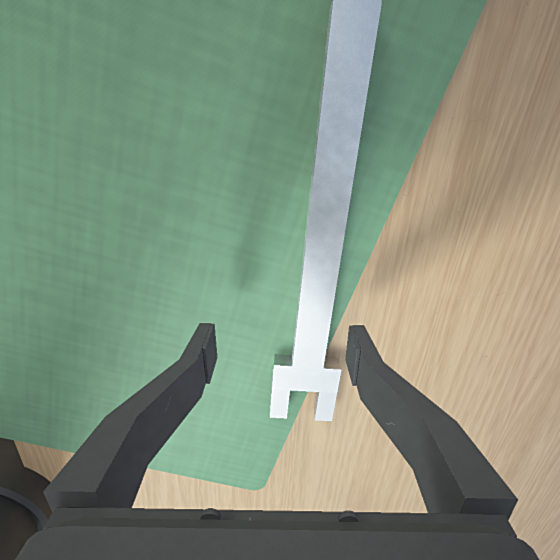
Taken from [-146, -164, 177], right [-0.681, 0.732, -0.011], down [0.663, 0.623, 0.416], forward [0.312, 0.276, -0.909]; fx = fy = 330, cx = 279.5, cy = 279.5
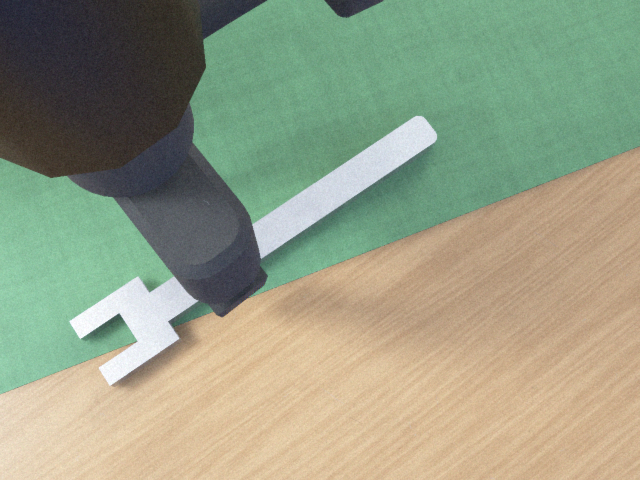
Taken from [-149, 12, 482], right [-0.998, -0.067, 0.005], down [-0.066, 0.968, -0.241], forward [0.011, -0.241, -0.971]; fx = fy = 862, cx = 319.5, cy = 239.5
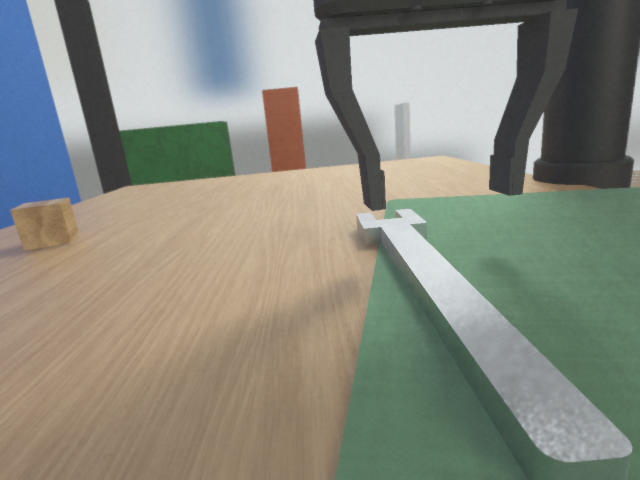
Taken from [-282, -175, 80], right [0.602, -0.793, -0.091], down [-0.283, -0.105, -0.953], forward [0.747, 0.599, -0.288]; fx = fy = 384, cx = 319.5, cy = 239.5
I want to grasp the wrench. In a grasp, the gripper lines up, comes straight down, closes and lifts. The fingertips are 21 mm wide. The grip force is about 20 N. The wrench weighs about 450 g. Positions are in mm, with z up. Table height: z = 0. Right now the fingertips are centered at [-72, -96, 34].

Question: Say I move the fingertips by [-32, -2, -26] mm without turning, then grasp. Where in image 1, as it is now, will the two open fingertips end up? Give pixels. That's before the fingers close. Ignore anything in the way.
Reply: [258, 277] and [379, 278]

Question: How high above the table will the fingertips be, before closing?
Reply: 8 mm

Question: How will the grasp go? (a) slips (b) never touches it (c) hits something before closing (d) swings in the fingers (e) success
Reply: e
